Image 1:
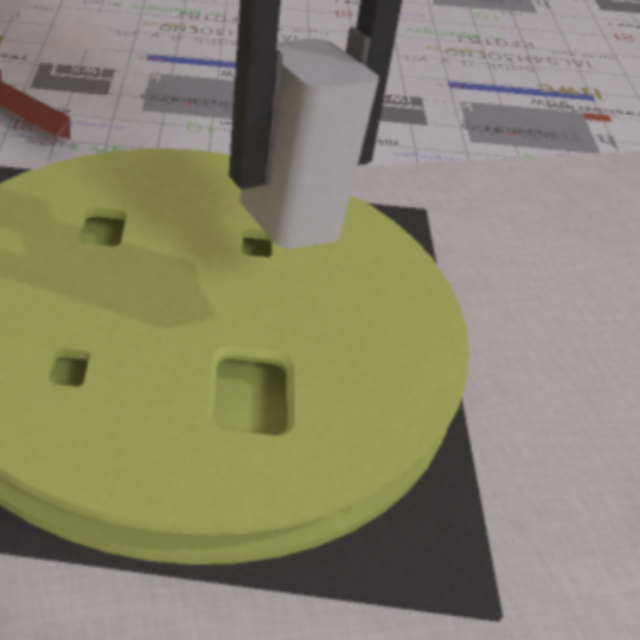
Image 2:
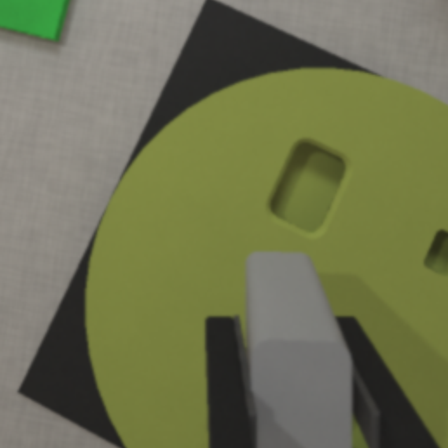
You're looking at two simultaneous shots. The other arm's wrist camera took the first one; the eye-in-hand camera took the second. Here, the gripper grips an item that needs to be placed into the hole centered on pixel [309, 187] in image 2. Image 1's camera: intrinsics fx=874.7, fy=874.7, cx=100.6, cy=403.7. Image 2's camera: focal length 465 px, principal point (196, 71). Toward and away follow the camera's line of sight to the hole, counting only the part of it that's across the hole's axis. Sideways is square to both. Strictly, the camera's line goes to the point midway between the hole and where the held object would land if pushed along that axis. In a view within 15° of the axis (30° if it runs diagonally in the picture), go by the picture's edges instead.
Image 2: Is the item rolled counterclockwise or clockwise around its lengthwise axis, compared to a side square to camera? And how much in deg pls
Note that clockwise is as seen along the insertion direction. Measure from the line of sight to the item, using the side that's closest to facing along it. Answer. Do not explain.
clockwise, 11°
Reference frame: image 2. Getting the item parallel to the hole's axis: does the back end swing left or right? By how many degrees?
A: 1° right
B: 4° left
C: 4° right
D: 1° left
C
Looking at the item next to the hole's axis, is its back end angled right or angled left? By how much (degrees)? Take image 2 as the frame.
left, 4°
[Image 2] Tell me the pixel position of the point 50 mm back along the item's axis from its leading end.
(301, 413)
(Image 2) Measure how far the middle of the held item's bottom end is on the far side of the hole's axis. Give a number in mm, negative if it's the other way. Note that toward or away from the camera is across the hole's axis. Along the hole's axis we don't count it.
17
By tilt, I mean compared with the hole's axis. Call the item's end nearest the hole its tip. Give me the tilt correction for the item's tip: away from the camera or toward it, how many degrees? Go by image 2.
Away from the camera, 3°
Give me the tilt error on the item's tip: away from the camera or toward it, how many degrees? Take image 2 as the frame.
Toward the camera, 3°
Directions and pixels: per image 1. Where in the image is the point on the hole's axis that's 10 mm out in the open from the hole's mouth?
(256, 367)
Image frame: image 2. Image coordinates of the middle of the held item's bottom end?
(279, 302)
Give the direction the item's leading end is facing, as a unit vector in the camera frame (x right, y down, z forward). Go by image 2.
[0.08, -0.01, 1.00]
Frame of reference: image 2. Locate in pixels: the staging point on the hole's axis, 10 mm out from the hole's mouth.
(313, 192)
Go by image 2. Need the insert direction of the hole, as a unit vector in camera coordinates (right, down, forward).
[0.05, 0.07, 1.00]
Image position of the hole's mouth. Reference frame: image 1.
(252, 388)
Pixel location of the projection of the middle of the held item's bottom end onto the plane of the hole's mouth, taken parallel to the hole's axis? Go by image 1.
(266, 320)
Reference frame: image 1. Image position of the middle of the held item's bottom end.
(288, 217)
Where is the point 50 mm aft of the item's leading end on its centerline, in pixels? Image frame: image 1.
(318, 62)
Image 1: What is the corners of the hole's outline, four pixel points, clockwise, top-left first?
(218, 348), (288, 356), (288, 433), (212, 423)
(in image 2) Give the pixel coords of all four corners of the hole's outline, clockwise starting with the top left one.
(300, 138), (352, 162), (317, 238), (266, 212)
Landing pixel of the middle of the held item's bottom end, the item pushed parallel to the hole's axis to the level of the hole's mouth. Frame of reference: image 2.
(265, 259)
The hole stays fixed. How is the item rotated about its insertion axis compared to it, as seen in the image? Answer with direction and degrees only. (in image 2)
counterclockwise 26 degrees
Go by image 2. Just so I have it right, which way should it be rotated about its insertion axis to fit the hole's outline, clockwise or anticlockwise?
Clockwise
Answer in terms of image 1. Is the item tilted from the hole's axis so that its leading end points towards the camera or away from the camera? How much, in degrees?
towards, 5°
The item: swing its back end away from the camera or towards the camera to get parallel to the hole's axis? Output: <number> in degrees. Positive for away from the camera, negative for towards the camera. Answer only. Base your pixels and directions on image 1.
-5
